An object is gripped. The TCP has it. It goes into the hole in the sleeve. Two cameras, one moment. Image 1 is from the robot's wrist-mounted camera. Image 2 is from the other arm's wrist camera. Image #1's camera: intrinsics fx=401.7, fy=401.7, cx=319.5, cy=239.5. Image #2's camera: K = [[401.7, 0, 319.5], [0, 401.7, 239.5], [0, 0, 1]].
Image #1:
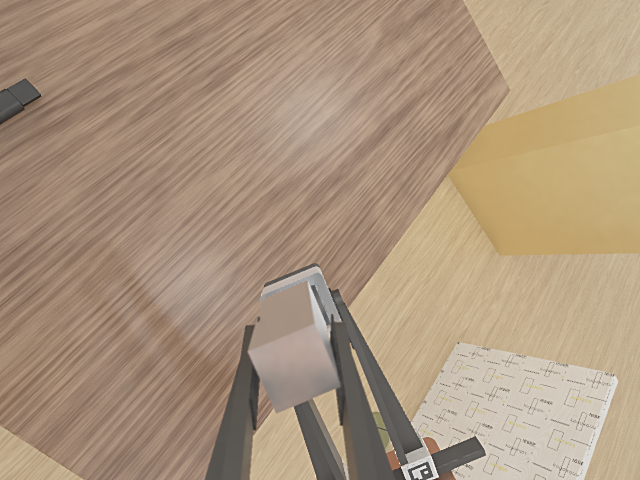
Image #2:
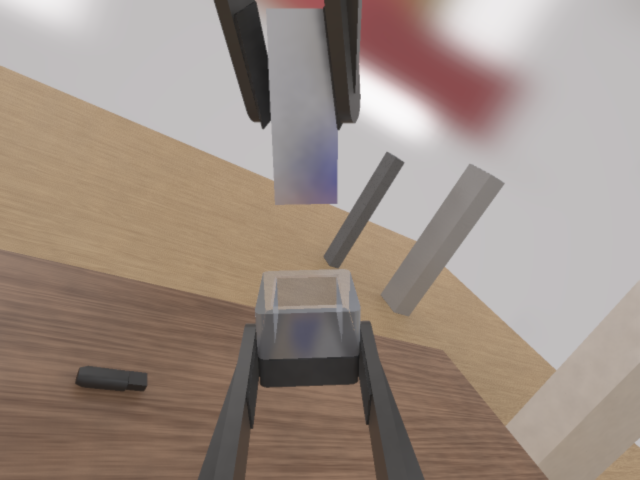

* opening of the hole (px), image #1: [302, 313]
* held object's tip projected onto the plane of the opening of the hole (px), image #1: [294, 293]
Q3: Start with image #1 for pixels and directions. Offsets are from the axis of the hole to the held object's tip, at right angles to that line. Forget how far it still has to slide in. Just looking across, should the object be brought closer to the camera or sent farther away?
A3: farther away
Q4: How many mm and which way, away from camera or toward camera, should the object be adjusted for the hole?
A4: 9.2 mm away from the camera.
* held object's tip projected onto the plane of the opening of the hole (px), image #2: [307, 275]
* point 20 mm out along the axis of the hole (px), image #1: [303, 329]
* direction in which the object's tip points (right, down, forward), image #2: [0.01, 0.95, 0.33]
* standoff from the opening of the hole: 25.7 mm
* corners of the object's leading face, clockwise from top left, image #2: [278, 191], [332, 190], [337, 203], [274, 204]
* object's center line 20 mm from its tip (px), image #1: [294, 329]
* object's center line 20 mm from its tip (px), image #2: [304, 128]
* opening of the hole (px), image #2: [307, 288]
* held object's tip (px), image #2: [305, 197]
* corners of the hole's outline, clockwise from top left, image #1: [272, 302], [314, 285], [331, 325], [290, 342]
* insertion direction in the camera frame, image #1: [-0.07, -0.12, 0.99]
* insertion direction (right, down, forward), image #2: [0.01, 0.95, 0.33]
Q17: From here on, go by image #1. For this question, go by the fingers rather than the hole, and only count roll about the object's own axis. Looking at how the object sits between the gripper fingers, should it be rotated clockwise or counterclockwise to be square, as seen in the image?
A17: Clockwise
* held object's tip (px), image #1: [294, 311]
